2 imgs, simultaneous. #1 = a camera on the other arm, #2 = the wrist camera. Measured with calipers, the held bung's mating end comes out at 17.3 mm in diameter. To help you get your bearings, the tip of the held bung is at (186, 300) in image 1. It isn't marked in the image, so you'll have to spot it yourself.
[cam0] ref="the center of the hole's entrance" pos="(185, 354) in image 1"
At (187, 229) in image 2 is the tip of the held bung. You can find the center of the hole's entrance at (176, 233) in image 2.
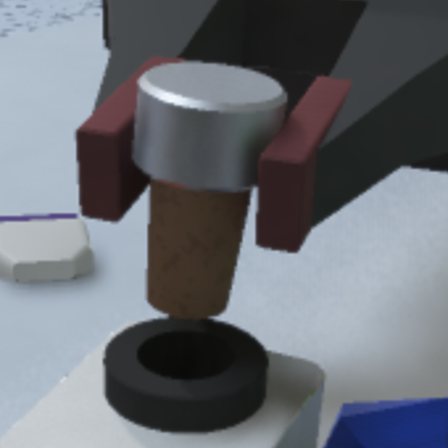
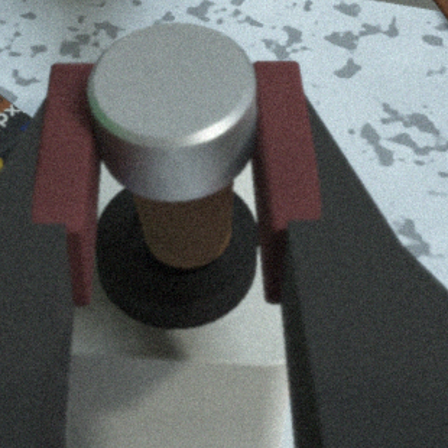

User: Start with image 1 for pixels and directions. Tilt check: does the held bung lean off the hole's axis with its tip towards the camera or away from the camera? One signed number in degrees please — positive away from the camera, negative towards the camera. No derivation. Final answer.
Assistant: -2

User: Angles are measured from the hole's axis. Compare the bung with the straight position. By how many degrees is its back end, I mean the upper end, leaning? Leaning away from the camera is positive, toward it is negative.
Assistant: +2°

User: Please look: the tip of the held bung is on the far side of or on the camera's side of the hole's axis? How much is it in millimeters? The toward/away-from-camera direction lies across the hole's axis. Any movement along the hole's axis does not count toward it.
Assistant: 5 mm to the far side

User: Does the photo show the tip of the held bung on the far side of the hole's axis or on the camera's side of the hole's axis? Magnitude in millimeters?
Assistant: 5 mm to the far side

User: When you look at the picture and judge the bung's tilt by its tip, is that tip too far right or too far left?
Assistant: The tip is too far left.
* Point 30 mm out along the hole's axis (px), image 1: (191, 196)
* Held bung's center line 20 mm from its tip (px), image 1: (199, 194)
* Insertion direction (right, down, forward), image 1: [0.00, 0.81, 0.59]
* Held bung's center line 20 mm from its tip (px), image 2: (179, 158)
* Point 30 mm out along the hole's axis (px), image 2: (175, 119)
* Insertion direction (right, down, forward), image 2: [0.00, 0.76, 0.66]
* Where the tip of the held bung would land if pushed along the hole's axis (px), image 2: (187, 257)
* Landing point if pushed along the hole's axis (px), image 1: (185, 339)
